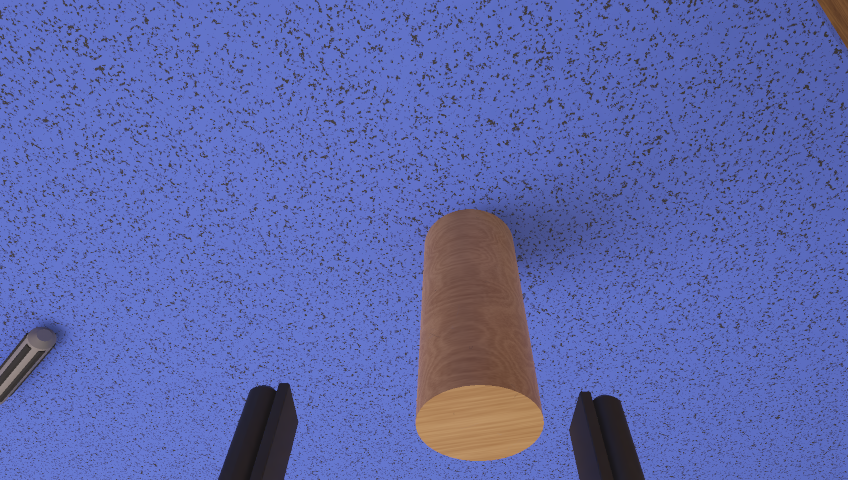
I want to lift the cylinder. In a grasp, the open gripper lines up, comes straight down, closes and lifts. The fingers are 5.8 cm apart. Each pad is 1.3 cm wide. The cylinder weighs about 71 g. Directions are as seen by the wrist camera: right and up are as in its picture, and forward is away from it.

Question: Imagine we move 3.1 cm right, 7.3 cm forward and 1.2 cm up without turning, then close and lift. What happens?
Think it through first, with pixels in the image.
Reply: Open fingertips: (435, 302) and (604, 306)
Their height above the table: 5.8 cm
Way in: a finger hits the cylinder at (432, 397).
Answer: A finger hits the cylinder on the way in.
